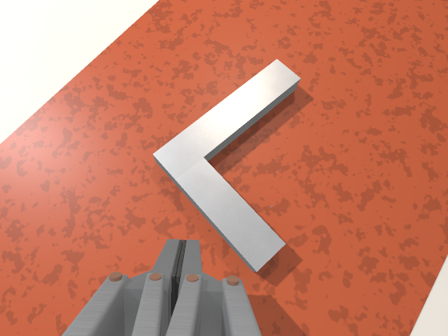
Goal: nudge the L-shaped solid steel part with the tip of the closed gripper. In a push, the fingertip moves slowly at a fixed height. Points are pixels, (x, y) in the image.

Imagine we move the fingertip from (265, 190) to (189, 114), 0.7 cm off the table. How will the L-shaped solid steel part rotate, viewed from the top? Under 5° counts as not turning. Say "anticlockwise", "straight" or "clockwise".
straight
